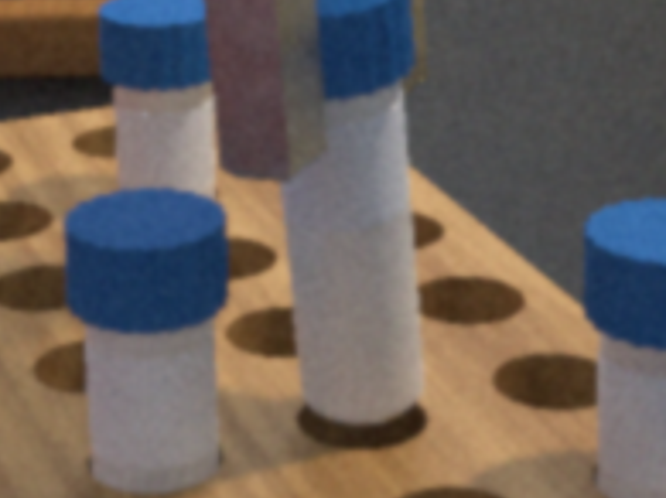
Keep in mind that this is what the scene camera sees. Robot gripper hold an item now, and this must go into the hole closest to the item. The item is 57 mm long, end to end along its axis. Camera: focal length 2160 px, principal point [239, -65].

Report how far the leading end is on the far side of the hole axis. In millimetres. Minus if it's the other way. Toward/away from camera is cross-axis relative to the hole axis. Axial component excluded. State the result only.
1.0
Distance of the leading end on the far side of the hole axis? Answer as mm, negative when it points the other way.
1.0
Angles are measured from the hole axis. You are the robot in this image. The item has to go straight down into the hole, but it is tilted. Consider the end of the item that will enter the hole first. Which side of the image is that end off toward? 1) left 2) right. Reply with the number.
2
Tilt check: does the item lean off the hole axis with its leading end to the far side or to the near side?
far side
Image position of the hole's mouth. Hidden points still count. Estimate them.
[361, 418]
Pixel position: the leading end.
[363, 391]
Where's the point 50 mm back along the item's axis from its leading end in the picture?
[331, 36]
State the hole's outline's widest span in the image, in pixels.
132 px
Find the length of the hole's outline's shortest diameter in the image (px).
62 px
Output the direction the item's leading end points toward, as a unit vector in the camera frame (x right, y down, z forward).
[0.10, 0.92, 0.37]
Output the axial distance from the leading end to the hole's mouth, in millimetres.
3.2 mm
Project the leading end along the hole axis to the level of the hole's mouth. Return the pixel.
[363, 414]
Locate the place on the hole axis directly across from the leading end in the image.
[361, 395]
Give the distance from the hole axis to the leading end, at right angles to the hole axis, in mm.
1.0 mm
